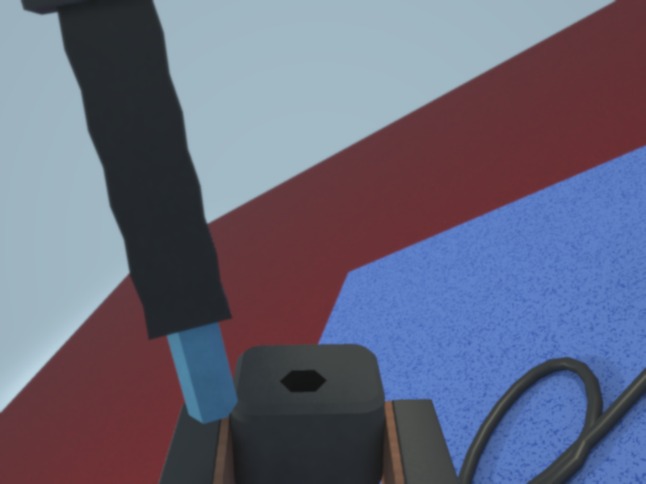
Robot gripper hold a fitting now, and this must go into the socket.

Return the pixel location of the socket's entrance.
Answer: [303, 380]

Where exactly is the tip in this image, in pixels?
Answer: [213, 409]

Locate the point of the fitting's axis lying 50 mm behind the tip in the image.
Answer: [130, 92]

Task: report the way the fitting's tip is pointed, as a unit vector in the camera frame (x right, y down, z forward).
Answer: [0.17, 0.93, 0.32]

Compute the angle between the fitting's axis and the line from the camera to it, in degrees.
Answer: 59°

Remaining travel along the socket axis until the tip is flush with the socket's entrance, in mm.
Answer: 3 mm

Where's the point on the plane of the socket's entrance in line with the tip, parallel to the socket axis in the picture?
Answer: [215, 427]

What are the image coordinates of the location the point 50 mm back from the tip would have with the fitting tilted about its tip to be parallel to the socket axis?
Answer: [191, 87]

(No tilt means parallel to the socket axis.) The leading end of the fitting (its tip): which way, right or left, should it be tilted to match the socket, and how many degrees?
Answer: Left, 9°

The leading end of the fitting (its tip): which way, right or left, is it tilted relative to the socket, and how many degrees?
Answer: Right, 9°

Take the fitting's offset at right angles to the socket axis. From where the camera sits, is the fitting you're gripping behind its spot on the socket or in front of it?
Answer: In front

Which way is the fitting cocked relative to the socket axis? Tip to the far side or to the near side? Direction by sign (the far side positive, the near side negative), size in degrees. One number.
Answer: -1

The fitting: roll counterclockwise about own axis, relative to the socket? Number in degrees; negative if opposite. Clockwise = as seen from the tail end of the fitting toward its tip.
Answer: +12

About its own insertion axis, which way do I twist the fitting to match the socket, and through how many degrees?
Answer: Clockwise, through 12 degrees.
